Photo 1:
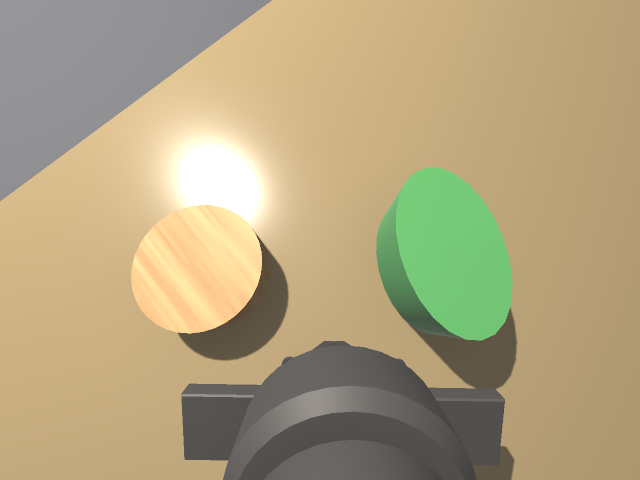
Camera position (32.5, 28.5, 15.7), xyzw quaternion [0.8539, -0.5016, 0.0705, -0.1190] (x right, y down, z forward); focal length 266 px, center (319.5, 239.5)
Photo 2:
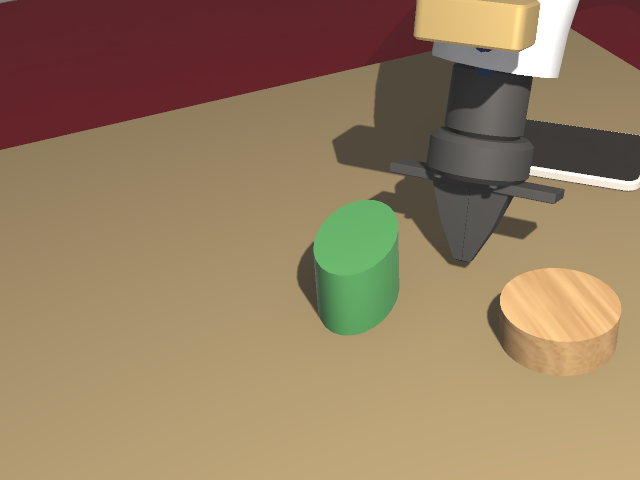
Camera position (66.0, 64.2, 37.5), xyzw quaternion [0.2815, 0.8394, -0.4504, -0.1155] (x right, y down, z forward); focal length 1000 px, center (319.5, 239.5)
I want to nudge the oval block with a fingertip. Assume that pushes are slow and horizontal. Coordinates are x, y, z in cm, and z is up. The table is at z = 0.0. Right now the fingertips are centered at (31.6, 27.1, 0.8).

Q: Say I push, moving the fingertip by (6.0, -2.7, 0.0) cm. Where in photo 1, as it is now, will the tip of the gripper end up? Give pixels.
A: (427, 272)

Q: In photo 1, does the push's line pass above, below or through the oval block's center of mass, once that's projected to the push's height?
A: Below it

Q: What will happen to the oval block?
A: It slides, and turns counterclockwise by about 35° (seen from above).
